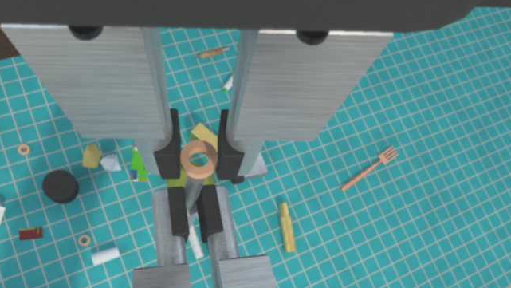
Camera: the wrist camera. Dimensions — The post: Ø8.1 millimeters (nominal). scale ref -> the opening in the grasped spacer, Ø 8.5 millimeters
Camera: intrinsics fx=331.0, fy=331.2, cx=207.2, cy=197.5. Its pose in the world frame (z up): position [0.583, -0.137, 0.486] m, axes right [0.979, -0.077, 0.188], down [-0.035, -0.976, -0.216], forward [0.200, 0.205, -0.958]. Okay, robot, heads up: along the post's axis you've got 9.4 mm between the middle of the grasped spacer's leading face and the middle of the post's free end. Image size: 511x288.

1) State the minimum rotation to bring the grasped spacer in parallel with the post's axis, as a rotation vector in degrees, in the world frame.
[-5, 9, -1]
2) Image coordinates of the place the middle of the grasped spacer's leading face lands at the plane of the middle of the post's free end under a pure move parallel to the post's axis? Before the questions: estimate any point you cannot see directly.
(195, 171)
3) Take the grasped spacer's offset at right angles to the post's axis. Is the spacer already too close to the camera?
No
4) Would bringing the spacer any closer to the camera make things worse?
No
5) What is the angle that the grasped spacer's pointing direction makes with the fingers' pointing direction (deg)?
0.0
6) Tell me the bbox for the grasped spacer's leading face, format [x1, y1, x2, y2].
[180, 145, 217, 179]
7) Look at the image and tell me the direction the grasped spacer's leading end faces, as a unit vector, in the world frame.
[0.16, -0.07, -0.99]
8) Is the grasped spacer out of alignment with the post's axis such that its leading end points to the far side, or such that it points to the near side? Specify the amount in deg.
8.2° to the far side
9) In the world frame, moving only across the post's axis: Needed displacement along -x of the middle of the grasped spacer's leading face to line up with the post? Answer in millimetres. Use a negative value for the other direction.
-0.3
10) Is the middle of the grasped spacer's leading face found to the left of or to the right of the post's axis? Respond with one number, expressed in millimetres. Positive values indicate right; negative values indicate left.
-0.9
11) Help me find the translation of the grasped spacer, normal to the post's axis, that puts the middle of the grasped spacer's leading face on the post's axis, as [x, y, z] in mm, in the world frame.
[0.3, -1.7, 0.3]
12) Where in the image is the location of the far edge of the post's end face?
(199, 167)
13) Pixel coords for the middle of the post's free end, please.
(196, 175)
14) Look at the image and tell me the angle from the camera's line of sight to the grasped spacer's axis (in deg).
22.2
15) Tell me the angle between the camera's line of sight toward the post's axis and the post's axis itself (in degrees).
27.1
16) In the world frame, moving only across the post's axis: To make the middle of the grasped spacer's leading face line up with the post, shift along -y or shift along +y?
-y
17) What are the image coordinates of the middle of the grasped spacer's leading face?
(199, 162)
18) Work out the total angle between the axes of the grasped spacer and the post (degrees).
10.3
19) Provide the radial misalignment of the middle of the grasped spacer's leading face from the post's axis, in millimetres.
1.8
